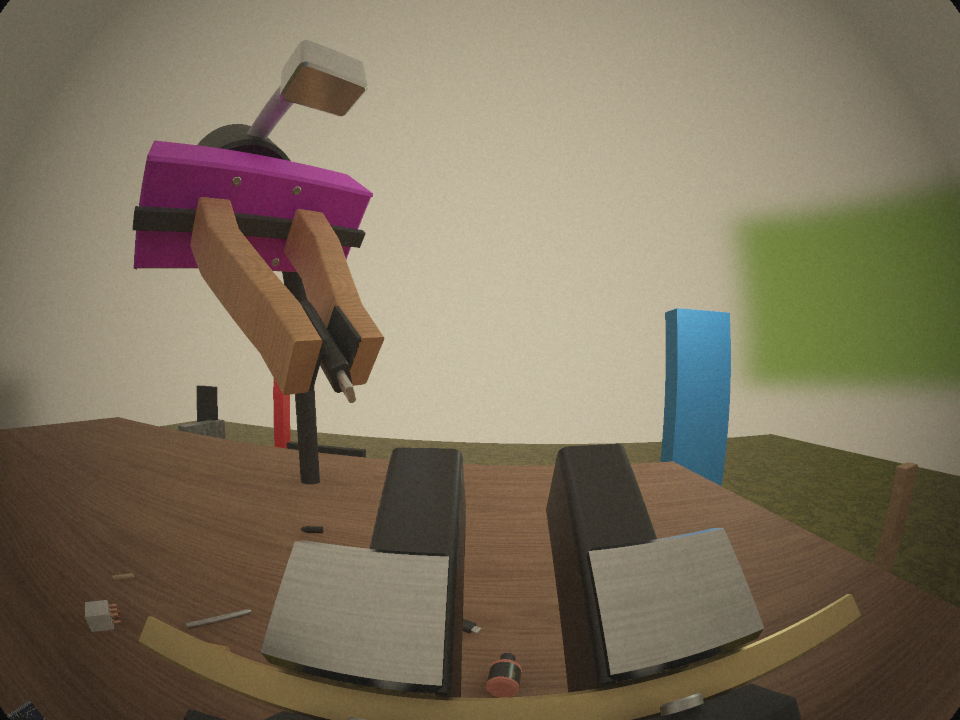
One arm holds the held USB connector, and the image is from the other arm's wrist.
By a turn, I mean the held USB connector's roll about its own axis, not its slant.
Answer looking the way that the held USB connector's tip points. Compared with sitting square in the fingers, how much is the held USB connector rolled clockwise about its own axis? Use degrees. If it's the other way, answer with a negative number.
27
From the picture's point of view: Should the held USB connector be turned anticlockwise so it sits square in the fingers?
No
